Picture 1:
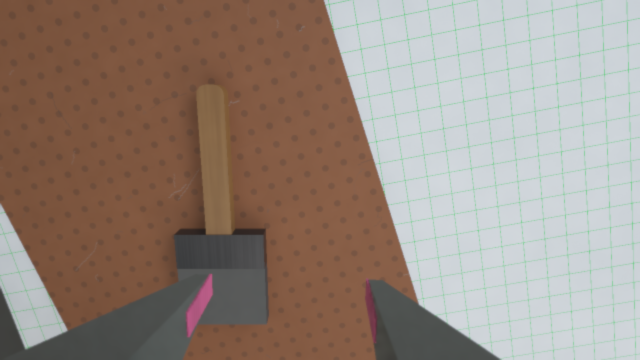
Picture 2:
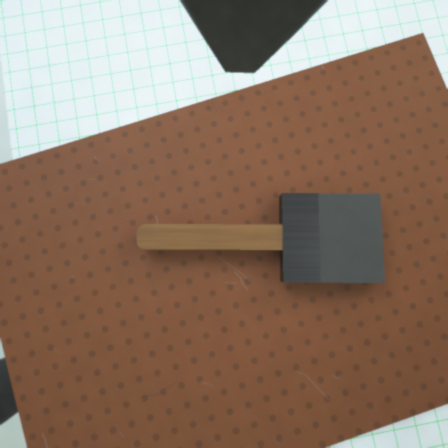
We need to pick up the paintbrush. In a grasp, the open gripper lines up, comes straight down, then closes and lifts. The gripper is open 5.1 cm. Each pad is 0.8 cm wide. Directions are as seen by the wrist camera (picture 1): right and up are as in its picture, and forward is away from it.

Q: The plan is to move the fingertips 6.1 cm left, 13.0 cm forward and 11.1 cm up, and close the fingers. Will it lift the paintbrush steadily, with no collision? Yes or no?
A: No

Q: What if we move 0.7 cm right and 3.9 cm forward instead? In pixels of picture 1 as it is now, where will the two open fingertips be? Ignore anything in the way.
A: (251, 260) and (370, 264)

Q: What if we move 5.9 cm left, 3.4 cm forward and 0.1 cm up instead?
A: (92, 261) and (214, 265)
